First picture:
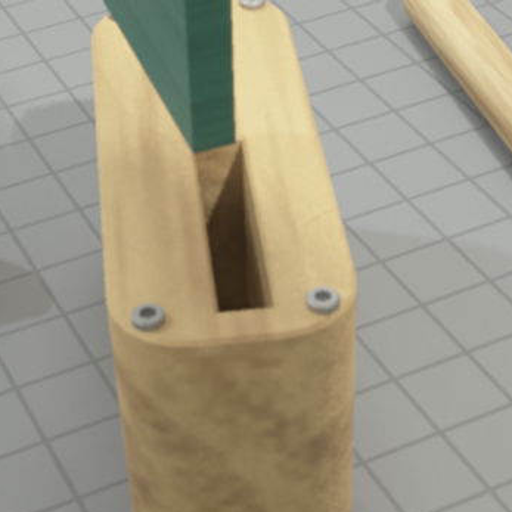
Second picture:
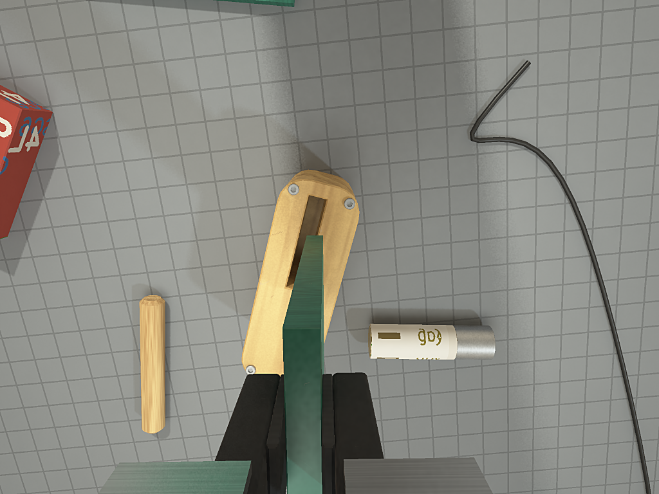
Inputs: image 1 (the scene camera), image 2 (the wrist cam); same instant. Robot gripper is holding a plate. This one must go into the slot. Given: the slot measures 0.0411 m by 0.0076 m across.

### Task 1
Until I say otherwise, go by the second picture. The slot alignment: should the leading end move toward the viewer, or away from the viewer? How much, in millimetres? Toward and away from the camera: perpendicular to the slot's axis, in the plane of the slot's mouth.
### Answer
10.8 mm toward
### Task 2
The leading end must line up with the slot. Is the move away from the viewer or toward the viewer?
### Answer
Toward
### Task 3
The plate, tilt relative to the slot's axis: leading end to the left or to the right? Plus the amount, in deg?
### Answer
0°
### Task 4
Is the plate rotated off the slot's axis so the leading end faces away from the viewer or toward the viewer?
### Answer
Away
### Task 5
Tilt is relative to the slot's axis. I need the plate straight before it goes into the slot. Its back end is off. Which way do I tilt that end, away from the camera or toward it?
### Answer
Away from the camera.
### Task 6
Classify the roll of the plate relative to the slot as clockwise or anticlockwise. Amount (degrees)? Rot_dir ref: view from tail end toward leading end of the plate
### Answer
15° anticlockwise
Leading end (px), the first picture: (165, 69)
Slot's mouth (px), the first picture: (230, 217)
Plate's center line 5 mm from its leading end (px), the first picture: (163, 39)
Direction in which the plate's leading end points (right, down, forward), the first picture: [0.03, 0.70, 0.72]
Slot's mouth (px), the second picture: (305, 244)
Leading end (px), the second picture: (315, 286)
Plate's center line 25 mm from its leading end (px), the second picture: (314, 306)
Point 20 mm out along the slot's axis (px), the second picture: (302, 257)
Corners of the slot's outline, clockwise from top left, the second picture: (308, 195), (326, 199), (303, 291), (285, 287)
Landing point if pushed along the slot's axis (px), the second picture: (317, 271)
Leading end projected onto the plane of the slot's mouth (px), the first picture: (174, 182)
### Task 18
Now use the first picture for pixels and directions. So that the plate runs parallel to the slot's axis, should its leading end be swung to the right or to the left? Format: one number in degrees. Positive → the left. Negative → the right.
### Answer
-1
